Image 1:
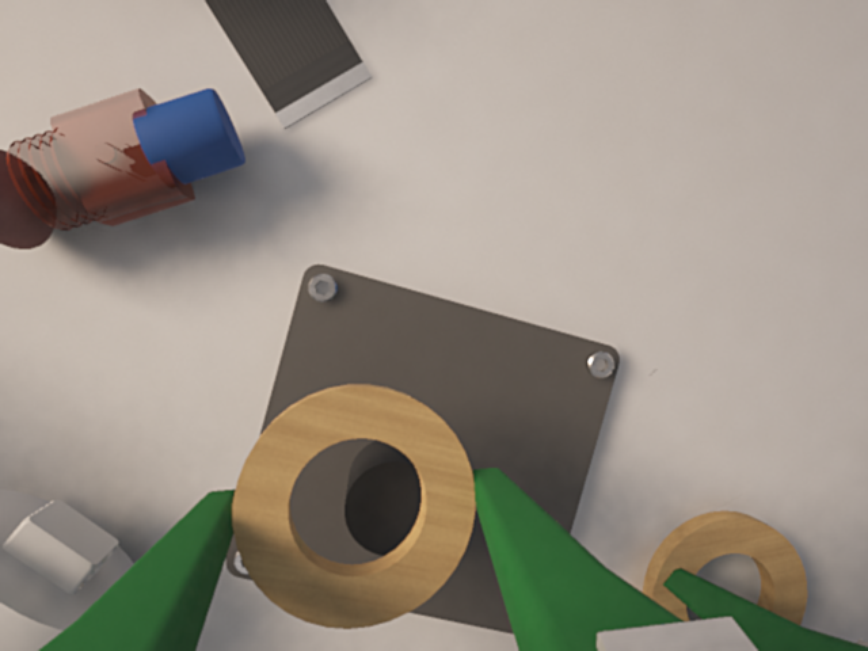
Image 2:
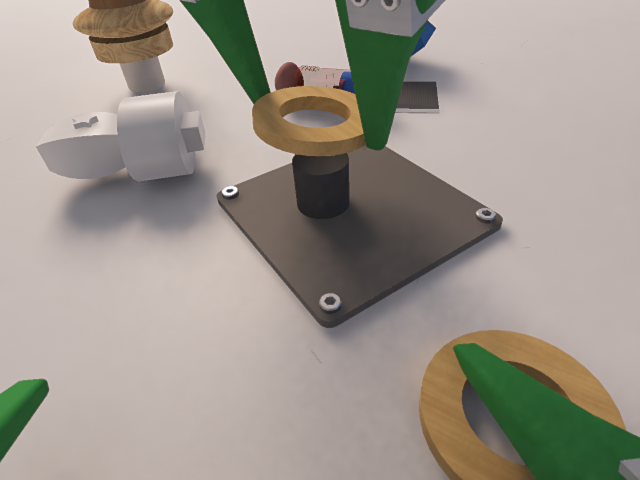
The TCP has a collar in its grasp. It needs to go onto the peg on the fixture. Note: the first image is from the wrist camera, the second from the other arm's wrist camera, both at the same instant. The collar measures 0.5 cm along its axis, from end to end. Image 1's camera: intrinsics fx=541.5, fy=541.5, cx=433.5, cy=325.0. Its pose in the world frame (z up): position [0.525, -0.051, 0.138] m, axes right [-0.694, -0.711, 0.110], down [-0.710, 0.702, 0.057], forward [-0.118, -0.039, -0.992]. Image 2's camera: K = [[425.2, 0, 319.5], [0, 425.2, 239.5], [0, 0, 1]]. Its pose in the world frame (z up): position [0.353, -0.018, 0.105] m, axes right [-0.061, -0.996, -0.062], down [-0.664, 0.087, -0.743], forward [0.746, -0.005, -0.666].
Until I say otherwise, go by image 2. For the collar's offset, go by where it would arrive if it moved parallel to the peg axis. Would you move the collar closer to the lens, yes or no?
Yes
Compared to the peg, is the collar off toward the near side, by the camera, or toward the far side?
Toward the far side, 9.5 mm.
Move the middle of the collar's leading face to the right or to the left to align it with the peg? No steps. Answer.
Right
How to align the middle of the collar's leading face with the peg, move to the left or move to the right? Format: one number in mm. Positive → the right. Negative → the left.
1.2
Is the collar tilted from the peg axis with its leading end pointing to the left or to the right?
Left
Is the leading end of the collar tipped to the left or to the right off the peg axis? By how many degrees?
Left, 6.1 degrees
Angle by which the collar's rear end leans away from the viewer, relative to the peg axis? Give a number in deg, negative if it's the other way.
0.0
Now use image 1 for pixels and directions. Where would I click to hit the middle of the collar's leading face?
[357, 498]
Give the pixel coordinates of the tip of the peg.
[393, 509]
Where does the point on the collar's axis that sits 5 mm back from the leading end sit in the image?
[358, 506]
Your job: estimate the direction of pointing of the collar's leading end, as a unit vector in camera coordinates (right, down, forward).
[-0.19, 0.02, 0.98]
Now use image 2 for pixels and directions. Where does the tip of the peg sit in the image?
[320, 159]
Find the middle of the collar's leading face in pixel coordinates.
[314, 124]
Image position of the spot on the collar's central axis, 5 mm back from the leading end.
[315, 112]
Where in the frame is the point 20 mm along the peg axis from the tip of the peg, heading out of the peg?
[316, 107]
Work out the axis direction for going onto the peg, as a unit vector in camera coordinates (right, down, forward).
[0.06, 0.74, 0.67]
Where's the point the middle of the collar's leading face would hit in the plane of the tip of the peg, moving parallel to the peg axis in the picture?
[316, 146]
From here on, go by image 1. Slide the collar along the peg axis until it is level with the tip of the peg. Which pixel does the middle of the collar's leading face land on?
[358, 483]
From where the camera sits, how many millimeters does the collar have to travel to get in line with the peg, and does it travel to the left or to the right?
7.3 mm, to the right
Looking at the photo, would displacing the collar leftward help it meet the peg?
No
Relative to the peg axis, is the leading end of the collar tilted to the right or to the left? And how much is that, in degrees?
Left, 4.4 degrees
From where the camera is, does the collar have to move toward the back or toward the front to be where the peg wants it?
back
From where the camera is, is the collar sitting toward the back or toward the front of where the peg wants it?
front
